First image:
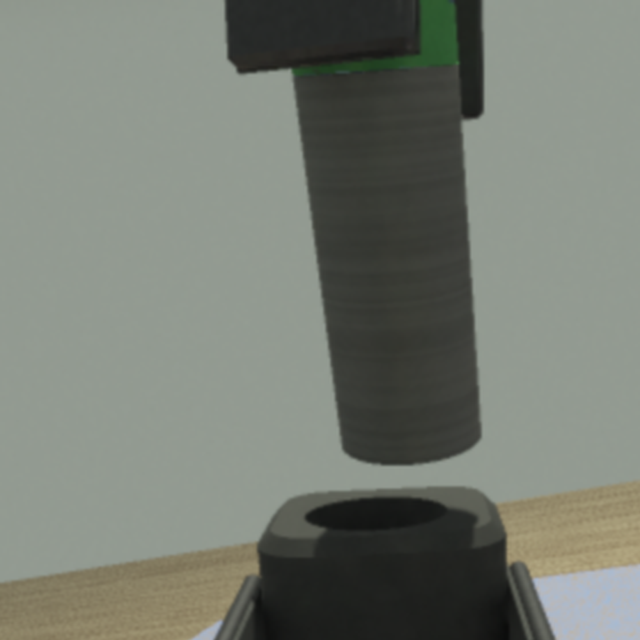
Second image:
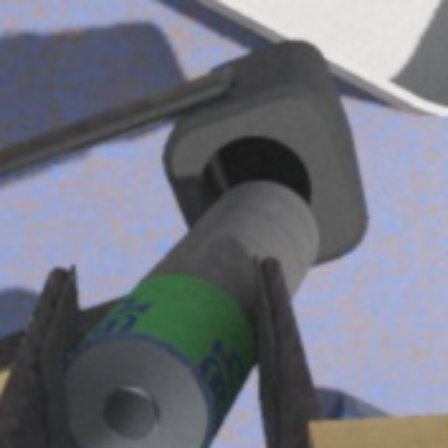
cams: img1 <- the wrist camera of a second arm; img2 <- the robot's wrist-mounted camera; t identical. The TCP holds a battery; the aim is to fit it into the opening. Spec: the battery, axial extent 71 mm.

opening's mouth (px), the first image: (376, 512)

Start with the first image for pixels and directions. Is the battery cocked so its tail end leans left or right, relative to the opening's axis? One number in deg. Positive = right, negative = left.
-3
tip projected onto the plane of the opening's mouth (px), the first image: (415, 510)
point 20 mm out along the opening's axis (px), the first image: (368, 379)
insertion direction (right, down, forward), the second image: [0.03, -0.28, 0.96]

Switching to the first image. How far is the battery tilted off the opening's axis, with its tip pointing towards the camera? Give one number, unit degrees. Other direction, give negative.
-11
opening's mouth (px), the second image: (255, 191)
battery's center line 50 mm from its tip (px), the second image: (182, 344)
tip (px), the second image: (263, 235)
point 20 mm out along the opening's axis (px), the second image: (249, 220)
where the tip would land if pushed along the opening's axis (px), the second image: (265, 219)
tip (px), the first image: (412, 441)
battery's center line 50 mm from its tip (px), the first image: (375, 68)
